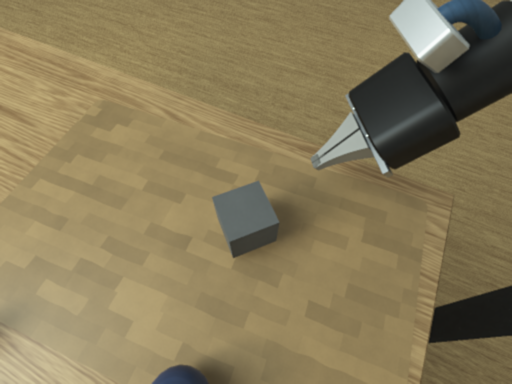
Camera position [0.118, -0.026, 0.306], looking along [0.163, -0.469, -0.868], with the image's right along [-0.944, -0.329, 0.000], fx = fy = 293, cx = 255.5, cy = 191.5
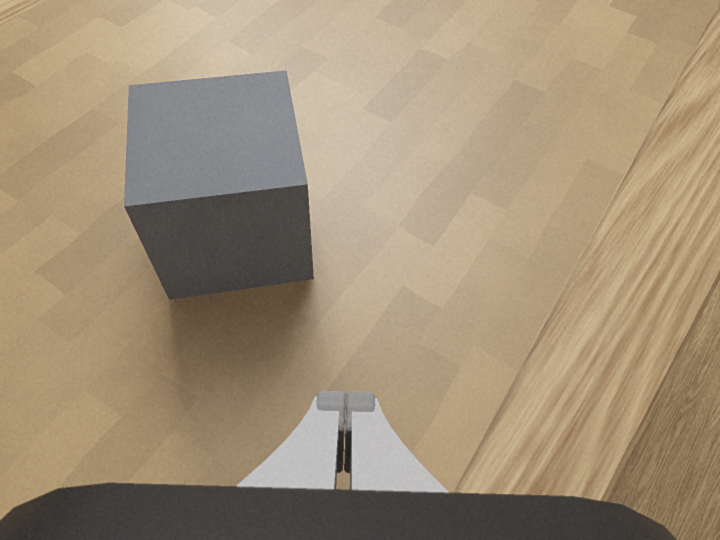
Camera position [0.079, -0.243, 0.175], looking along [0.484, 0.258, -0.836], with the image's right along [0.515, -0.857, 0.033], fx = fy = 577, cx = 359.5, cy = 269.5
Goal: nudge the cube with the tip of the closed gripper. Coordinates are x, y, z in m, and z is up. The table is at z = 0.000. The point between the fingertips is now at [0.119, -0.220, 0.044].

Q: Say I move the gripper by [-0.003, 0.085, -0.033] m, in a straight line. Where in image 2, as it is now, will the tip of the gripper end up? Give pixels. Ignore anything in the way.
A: [112, 317]

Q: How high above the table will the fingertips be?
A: 0.011 m

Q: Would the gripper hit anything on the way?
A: No.

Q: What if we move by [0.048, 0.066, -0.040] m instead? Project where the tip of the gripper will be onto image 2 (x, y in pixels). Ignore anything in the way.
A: [259, 246]

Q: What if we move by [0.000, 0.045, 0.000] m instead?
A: [194, 321]

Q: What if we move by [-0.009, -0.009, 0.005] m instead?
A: [360, 457]

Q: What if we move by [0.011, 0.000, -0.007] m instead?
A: [367, 386]
